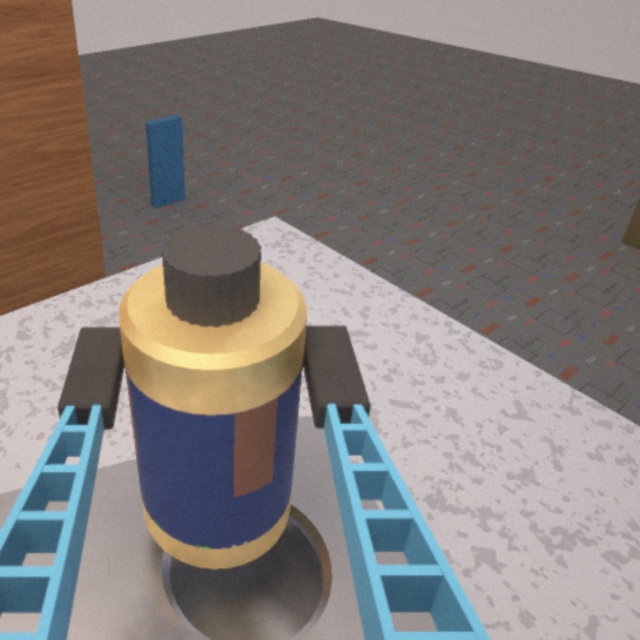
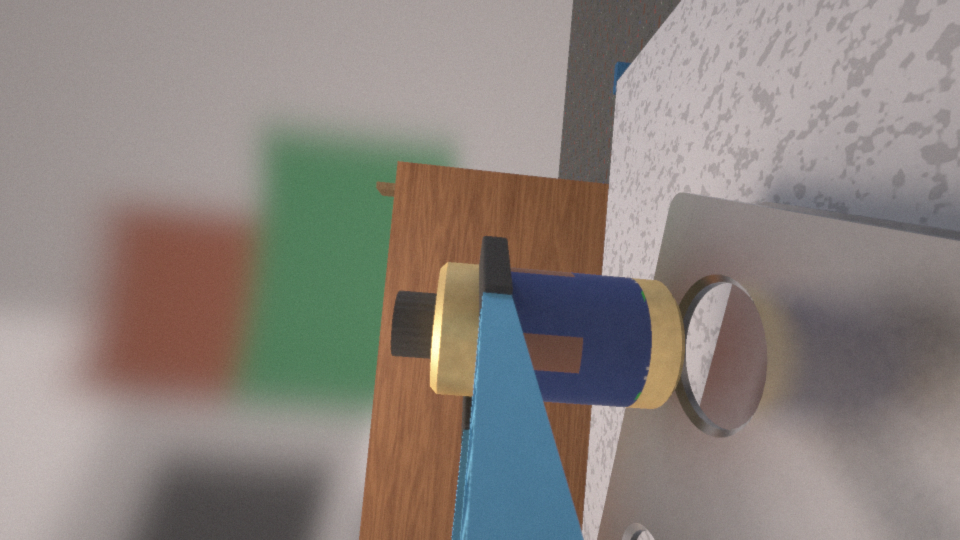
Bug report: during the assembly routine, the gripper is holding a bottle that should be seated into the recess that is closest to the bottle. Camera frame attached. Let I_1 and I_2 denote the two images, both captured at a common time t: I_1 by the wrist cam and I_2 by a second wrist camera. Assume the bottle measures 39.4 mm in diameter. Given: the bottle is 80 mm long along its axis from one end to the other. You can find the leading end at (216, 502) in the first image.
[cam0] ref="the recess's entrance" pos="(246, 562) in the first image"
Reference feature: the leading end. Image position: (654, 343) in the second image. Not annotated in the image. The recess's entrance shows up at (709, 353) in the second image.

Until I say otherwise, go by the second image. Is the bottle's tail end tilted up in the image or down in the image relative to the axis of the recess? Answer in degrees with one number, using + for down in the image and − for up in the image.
0
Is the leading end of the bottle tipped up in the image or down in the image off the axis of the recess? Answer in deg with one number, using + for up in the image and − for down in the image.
0
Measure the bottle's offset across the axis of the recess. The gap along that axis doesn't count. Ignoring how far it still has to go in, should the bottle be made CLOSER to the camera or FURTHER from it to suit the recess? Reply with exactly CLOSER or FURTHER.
CLOSER
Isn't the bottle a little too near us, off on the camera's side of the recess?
No
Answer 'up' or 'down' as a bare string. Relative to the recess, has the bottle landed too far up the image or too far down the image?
up
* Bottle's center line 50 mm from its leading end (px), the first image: (213, 363)
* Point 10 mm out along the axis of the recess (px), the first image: (247, 539)
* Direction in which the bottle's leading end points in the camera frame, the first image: [0.02, 0.84, 0.54]
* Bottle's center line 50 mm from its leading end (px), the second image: (495, 330)
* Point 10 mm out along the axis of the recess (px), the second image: (675, 350)
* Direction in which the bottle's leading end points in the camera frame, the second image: [0.99, 0.09, 0.05]
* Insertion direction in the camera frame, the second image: [0.99, 0.09, 0.06]
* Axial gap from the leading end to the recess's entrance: 9 mm
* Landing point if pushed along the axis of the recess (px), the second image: (683, 345)
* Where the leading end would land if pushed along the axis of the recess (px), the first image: (216, 523)
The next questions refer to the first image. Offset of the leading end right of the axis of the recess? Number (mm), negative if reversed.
-8
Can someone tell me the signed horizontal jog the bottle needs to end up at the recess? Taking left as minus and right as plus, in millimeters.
+8 mm
